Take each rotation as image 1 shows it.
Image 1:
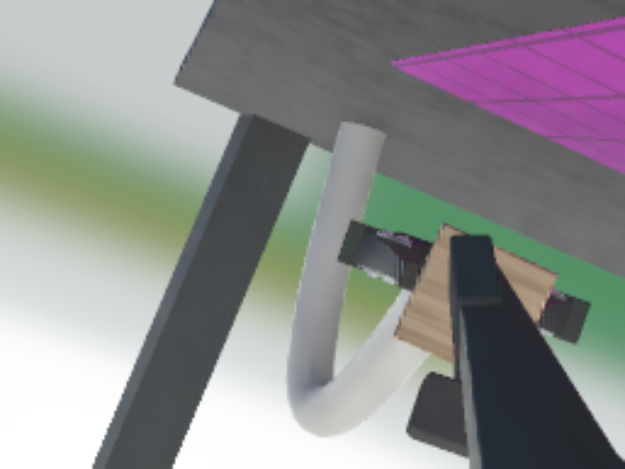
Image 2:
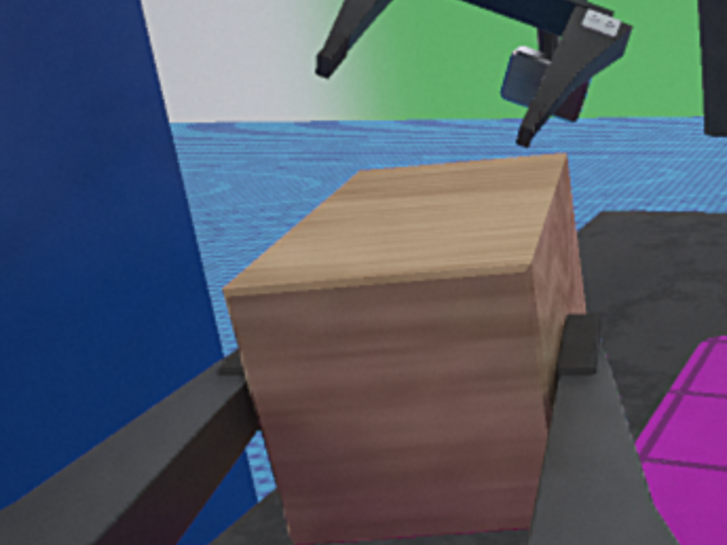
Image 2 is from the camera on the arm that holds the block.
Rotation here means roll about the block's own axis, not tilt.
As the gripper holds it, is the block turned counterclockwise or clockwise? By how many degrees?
Clockwise, 5.0°

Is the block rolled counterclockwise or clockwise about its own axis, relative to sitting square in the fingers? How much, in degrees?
Clockwise, 5.0°
